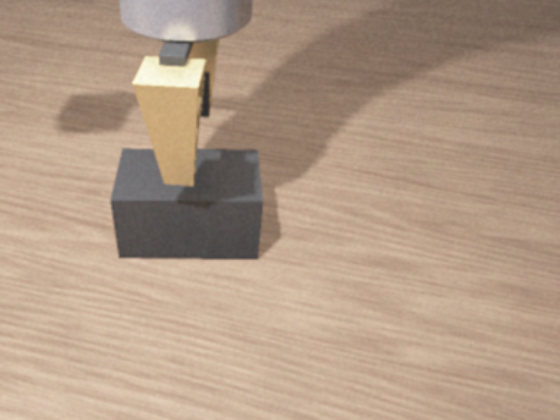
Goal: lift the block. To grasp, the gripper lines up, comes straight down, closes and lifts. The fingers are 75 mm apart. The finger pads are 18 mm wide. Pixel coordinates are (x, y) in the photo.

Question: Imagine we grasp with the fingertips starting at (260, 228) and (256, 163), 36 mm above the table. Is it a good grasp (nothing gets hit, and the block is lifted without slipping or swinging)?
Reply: Yes.
